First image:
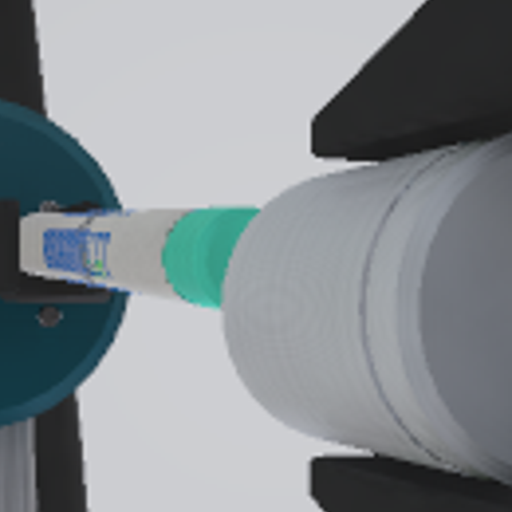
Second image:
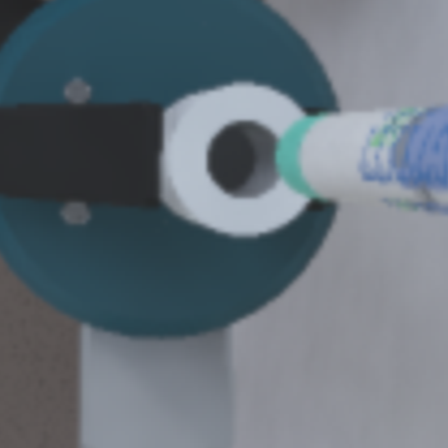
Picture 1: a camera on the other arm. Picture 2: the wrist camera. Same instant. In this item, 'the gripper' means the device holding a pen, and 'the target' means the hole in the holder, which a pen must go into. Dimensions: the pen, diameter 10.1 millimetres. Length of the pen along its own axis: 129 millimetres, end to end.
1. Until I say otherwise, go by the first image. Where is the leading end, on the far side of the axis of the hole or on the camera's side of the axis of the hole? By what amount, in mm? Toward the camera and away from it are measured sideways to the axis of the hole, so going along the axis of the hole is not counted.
0.8 mm to the far side
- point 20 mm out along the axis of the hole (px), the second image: (270, 160)
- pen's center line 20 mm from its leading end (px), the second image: (359, 157)
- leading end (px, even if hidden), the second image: (315, 156)
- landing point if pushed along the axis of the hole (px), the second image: (277, 155)
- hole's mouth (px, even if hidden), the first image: (350, 307)
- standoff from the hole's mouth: 26.7 mm
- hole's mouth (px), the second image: (245, 159)
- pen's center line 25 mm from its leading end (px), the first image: (177, 254)
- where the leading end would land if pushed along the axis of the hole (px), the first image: (358, 250)
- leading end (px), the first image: (248, 260)
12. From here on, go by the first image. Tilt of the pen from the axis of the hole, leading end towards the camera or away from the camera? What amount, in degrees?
0°
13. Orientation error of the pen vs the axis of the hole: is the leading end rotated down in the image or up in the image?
down
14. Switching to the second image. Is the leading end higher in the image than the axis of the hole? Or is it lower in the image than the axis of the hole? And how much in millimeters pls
0.5 mm higher
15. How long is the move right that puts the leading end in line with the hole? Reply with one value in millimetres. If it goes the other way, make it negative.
-4.4
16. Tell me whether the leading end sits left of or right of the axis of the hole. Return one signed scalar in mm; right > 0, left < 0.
4.4
